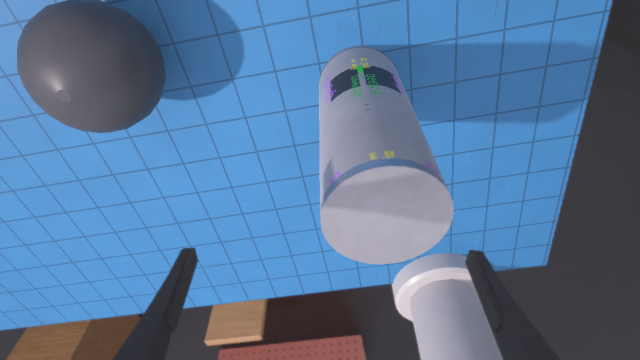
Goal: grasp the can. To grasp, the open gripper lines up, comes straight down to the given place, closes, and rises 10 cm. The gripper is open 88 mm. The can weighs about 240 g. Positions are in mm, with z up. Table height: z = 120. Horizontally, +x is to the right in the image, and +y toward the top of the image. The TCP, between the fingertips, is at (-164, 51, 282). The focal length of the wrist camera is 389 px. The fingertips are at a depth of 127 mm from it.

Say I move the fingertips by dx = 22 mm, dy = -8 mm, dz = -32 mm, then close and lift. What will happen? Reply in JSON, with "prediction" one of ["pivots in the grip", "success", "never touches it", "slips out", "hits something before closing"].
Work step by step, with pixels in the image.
Open fingertips: (274, 207) and (492, 209)
Their height above the table: 131 mm
Way in: clear.
The fingers overlap it by 3 mm from their tips.
Width at the pads: 52 mm
Once gripped, the pads press on it head-on.
Weight: about 240 g
Center of mass: (368, 135), 3 mm horizontally from the middle of where it's gripped
The pads can hold that.
Answer: {"prediction": "success"}
